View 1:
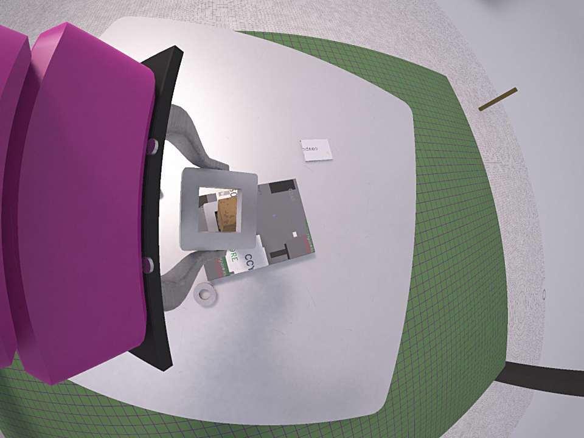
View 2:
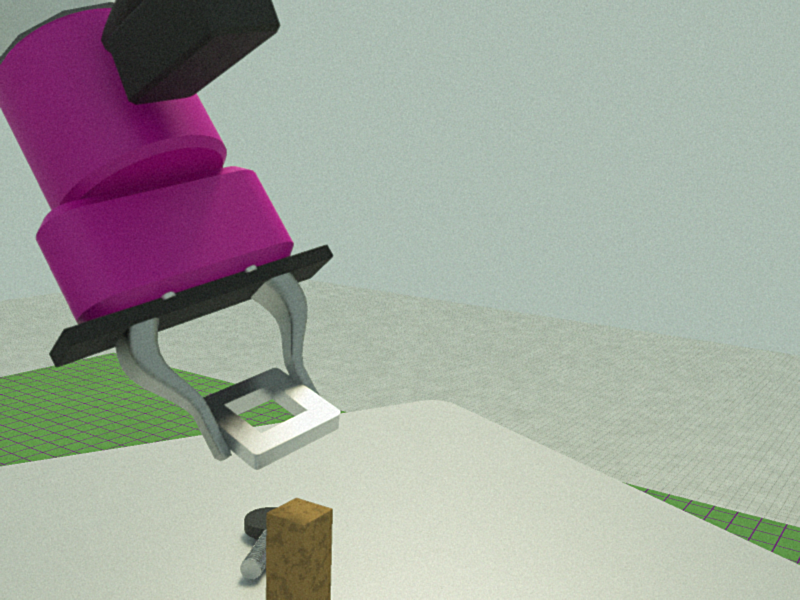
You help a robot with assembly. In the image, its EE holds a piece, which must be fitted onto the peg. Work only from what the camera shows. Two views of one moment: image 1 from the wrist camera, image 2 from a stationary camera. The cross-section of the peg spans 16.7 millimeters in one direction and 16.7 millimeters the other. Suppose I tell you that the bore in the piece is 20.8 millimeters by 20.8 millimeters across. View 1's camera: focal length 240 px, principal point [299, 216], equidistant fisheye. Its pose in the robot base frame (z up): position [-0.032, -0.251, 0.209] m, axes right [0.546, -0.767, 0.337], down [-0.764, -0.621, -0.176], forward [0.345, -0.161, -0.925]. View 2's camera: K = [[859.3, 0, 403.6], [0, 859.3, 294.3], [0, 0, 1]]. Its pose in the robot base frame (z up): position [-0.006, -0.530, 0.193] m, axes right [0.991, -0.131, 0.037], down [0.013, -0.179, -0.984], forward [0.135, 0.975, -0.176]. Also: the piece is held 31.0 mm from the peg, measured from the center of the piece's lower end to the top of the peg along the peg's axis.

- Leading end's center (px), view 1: [216, 210]
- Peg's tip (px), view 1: [233, 209]
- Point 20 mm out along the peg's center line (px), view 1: [236, 202]
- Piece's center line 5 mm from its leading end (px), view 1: [219, 209]
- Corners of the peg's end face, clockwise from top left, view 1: [218, 199], [244, 194], [249, 220], [223, 225]
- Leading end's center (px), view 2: [266, 423]
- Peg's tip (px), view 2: [300, 510]
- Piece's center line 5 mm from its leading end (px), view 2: [266, 411]
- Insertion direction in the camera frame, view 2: [-0.04, 0.98, 0.18]
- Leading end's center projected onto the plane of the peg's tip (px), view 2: [265, 506]
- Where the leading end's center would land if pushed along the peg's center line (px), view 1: [216, 220]
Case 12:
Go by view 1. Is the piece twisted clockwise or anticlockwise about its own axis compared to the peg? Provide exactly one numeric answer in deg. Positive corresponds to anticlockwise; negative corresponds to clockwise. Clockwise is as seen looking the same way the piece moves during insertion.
-12.1
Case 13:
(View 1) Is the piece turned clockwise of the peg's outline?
Yes.
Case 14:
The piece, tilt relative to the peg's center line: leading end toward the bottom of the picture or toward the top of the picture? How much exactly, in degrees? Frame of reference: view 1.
Up, 10.0 degrees
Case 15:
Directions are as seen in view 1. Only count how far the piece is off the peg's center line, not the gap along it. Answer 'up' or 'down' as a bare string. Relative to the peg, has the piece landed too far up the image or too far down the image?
down
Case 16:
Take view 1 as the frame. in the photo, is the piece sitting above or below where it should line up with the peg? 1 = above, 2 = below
2
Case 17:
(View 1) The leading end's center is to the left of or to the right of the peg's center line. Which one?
Left
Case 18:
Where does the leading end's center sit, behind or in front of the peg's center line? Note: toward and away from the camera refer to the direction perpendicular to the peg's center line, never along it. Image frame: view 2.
Behind
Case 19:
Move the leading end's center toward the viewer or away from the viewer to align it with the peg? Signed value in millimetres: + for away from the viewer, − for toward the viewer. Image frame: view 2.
-4
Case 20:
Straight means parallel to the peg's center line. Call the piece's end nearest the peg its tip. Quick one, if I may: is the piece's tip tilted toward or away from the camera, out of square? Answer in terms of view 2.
Away
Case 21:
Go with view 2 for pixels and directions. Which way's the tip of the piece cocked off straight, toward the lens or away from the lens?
Away
